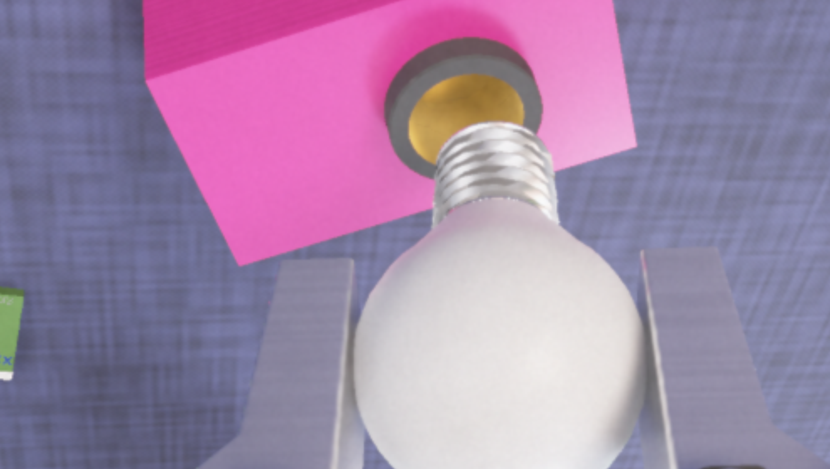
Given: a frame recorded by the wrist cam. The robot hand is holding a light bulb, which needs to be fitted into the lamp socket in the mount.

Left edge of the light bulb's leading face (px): (440,176)
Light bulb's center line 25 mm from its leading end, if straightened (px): (532,289)
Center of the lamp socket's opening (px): (466,122)
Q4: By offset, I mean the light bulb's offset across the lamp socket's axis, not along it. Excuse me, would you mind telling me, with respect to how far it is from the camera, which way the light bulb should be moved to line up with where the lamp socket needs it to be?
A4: Farther from the camera
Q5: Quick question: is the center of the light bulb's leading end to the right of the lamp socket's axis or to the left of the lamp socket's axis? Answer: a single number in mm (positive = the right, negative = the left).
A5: 1.9
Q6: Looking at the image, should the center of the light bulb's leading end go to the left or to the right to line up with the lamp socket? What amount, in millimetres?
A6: 1.9 mm left
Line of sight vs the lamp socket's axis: 39°
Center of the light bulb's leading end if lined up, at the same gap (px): (485,185)
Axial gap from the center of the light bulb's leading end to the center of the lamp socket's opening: 14.7 mm
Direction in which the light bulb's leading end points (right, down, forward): [0.03, -0.72, 0.69]
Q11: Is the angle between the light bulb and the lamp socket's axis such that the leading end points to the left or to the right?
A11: Right
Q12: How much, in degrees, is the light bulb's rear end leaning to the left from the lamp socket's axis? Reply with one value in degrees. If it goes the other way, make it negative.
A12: 10
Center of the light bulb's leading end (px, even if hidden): (493,166)
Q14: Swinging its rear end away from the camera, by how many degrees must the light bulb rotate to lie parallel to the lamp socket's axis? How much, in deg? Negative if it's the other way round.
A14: 3
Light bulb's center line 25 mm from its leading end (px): (497,290)
